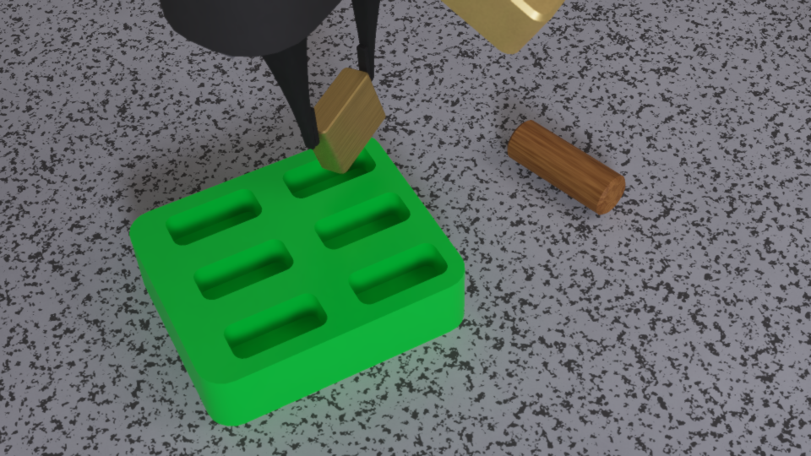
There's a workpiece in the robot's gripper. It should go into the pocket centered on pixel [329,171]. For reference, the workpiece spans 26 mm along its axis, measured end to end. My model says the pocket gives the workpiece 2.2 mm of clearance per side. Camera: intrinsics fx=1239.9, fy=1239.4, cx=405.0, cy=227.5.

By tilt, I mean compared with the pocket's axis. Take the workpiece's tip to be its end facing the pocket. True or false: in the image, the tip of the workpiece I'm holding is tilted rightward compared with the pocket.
True

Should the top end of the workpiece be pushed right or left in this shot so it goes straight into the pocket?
Right.

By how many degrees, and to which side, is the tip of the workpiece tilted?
14.4° to the right

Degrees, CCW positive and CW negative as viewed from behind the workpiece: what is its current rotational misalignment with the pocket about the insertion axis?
30.0°

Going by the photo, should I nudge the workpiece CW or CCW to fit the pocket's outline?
Nudge it 30.0° CW.

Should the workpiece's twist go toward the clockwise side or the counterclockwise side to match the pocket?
clockwise

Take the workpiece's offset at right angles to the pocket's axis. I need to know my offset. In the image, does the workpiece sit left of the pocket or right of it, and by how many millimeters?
Right of it, 11.5 mm
